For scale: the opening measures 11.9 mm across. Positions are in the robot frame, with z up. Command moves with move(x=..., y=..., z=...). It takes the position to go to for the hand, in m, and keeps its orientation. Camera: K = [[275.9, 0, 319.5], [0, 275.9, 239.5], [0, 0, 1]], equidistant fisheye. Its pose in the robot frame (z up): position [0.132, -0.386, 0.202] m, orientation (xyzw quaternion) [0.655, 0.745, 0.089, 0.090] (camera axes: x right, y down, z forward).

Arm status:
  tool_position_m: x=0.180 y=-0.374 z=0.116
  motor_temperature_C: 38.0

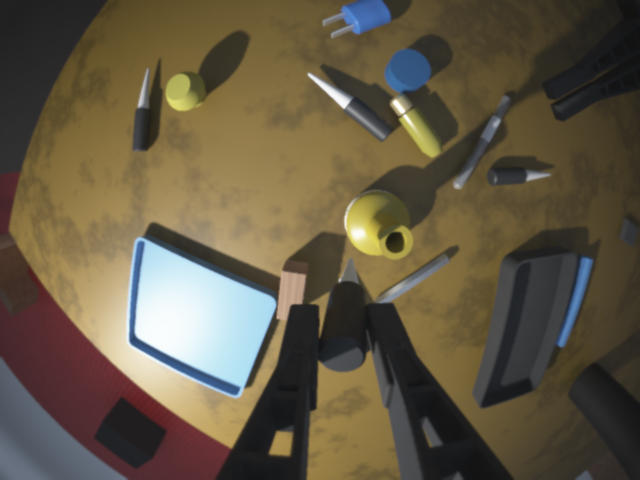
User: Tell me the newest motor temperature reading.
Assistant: 38.0 C
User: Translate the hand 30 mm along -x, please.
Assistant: move(x=0.150, y=-0.374, z=0.116)
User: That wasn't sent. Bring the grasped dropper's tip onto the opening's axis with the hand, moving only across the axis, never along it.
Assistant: move(x=0.169, y=-0.351, z=0.116)
